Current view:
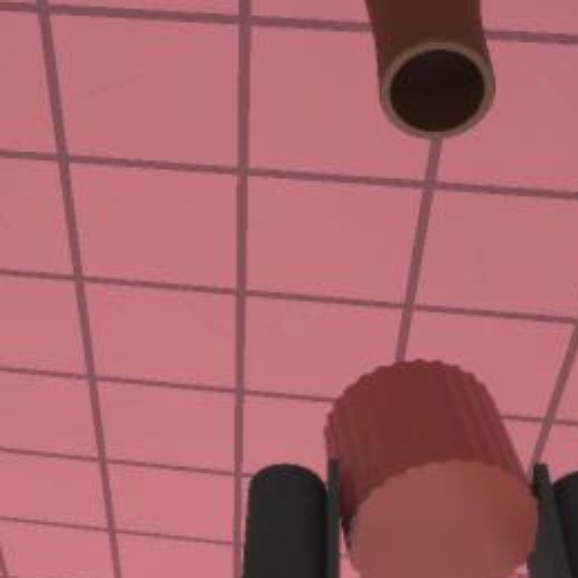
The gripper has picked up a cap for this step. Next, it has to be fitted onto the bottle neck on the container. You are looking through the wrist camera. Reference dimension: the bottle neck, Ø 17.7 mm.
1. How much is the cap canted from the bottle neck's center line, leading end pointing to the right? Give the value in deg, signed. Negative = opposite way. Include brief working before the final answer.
Leading end at (410, 429)
10 mm back along its center line: (427, 483)
If it were straight, that would be at (415, 489)
The difference has a component of 13.0 px to the right
At about 8.48 px/mm, that's 13.0 / 8.48 = 1.5 mm
Its tail end leans asin(1.5 / 10) = 9° that way, so its leading end points to the left
So: -9

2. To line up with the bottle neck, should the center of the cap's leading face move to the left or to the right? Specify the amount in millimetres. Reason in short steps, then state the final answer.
Leading end at (410, 429), bottle neck at (437, 91)
Gap along the axis ≈ 54.1 mm
Pushed straight on, it lands at (391, 193)
Its miss has a component of 56.5 px to the left
Scale that way ≈ 6.41 px/mm
Offset = 56.5 / 6.41 = 8.8 mm
So: Right, 8.8 mm

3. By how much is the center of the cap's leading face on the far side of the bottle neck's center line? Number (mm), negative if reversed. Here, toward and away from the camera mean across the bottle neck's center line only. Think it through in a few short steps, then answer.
Leading end at (410, 429), bottle neck at (437, 91)
Gap along the axis ≈ 54.1 mm
Pushed straight on, it lands at (391, 193)
Its miss has a component of 95.9 px further from the camera
Scale that way ≈ 5.36 px/mm
Offset = 95.9 / 5.36 = 17.9 mm
So: +17.9

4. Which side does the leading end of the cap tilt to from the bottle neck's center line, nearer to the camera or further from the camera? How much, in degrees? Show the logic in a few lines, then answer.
If it were straight, the cap would be seen about 45° from end-on
It's seen about 41° from end-on
Its tail end leans 45 - 41 = 4° nearer to the camera, so its leading end points further from the camera
So: Further, 4°
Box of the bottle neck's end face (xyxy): [379, 40, 495, 140]
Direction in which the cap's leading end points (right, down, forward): [-0.03, -0.49, 0.87]
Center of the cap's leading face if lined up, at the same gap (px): (471, 314)
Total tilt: 10°
